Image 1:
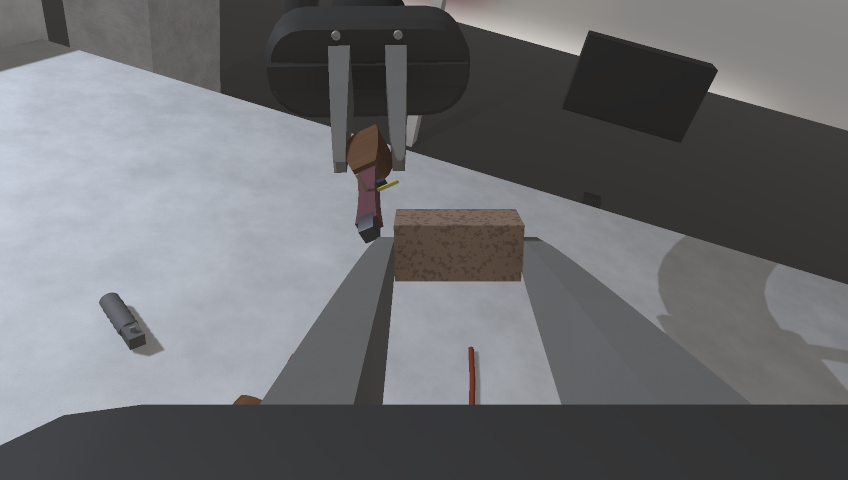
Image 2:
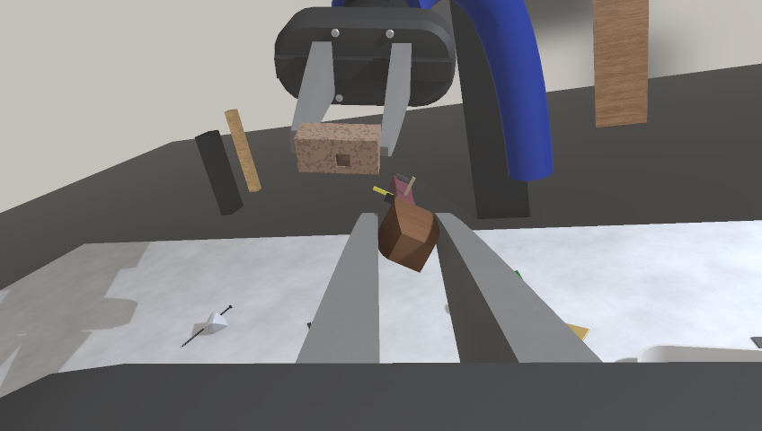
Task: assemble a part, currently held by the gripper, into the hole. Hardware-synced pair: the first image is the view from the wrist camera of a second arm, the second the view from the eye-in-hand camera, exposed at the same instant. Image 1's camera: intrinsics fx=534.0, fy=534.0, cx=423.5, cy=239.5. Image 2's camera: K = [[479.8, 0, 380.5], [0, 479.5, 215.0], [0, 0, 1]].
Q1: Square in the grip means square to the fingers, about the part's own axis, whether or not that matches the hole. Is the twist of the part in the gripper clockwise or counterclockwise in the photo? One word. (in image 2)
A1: clockwise
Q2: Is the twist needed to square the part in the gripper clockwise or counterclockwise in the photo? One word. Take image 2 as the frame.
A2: counterclockwise
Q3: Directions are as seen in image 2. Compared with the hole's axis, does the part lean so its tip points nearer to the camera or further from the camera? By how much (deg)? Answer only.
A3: 17 degrees further
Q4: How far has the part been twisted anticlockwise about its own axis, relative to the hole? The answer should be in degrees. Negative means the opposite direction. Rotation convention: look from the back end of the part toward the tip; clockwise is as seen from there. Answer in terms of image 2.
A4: -25
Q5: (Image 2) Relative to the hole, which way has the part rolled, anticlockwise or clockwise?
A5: Clockwise
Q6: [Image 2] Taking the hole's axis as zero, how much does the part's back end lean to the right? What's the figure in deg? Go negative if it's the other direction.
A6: +2
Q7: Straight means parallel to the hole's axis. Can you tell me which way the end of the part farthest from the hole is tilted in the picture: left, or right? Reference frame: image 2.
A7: Right
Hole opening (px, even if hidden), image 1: (447, 240)
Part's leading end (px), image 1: (369, 235)
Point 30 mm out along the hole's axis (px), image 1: (443, 212)
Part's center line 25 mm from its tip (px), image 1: (369, 196)
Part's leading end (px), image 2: (399, 181)
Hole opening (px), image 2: (342, 160)
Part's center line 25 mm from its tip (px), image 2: (402, 199)
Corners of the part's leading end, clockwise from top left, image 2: (396, 172), (408, 178), (402, 189), (390, 184)
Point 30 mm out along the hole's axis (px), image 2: (332, 198)
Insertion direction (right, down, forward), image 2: [0.07, -0.60, 0.79]
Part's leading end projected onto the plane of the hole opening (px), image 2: (400, 167)
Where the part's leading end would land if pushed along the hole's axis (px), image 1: (365, 247)
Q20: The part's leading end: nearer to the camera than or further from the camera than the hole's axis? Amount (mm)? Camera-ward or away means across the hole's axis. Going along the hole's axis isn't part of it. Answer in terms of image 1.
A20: 4.9 mm further
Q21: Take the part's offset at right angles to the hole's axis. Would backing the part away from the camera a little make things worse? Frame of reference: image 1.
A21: Yes
